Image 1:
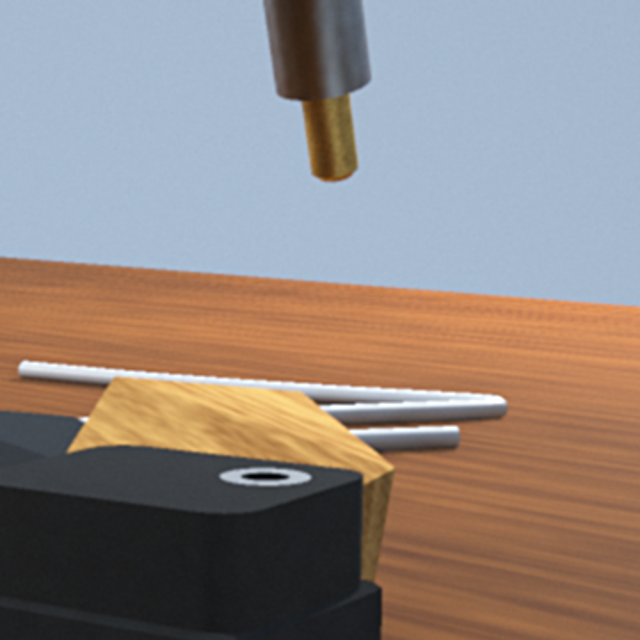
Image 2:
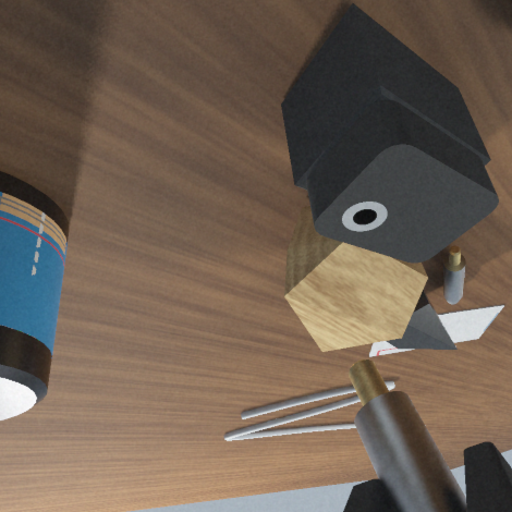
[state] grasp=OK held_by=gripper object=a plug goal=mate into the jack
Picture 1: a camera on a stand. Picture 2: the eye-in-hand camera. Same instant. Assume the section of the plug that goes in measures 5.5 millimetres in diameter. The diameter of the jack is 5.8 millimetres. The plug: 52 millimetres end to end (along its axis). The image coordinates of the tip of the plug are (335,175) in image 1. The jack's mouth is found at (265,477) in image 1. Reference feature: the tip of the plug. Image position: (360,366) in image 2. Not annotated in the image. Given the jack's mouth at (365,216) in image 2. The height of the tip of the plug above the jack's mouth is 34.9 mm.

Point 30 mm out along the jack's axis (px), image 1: (268,219)
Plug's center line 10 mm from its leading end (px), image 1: (324,92)
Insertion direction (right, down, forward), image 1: [0.00, 0.98, 0.18]
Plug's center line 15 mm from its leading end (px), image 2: (391,429)
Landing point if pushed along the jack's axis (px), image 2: (331,226)
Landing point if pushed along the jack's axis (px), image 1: (330,473)
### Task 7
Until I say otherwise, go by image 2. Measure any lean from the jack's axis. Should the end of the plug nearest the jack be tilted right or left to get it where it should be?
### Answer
right
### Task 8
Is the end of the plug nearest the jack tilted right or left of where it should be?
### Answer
left
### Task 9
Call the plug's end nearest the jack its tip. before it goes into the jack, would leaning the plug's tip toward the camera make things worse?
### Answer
no
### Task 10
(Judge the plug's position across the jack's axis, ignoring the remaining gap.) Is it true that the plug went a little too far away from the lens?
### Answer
Yes
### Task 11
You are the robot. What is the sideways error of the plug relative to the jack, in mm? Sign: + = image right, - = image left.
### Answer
-8.1 mm
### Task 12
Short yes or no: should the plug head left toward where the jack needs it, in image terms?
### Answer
No
